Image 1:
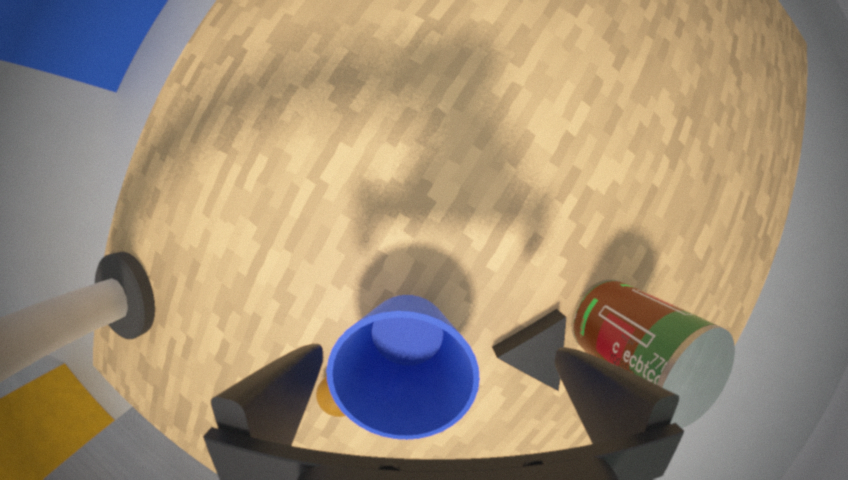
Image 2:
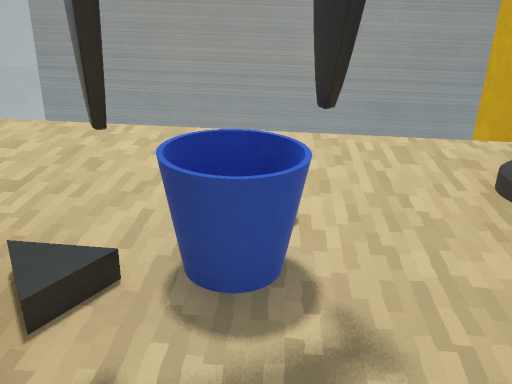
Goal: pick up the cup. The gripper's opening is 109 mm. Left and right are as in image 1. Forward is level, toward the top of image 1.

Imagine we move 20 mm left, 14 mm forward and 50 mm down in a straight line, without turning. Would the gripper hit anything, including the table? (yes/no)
no
